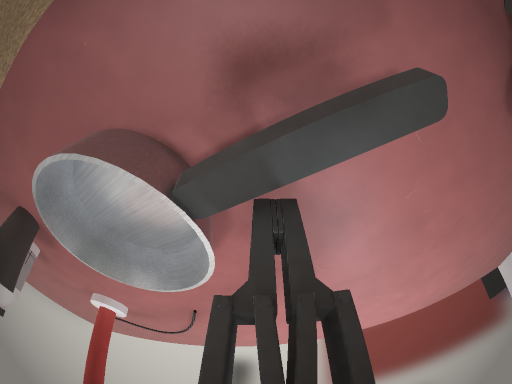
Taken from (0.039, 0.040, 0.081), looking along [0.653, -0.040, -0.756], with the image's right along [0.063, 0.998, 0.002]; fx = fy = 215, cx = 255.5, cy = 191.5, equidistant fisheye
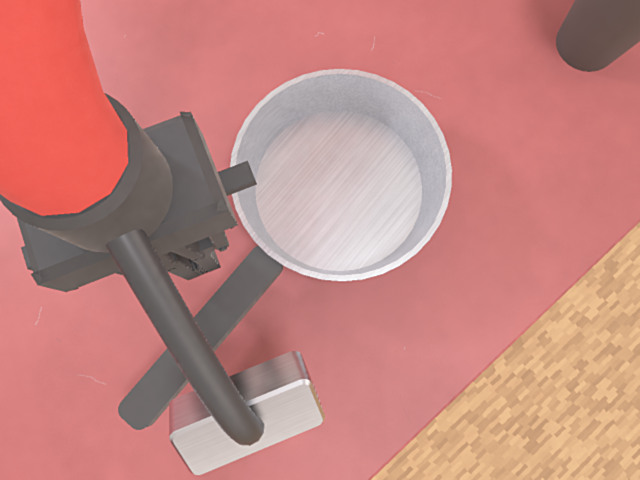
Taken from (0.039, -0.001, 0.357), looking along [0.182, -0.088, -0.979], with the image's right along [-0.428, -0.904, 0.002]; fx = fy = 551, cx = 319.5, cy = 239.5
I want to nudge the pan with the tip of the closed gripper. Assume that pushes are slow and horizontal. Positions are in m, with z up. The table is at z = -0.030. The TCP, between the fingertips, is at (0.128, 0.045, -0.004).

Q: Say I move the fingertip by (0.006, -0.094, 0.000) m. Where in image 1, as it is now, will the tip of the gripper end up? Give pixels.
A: (134, 222)

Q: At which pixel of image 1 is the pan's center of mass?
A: (134, 211)

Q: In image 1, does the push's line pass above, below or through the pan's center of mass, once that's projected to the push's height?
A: Through it

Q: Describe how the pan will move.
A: It slides along with almost no turn.

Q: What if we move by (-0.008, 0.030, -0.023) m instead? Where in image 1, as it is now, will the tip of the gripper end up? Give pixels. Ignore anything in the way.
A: (317, 173)
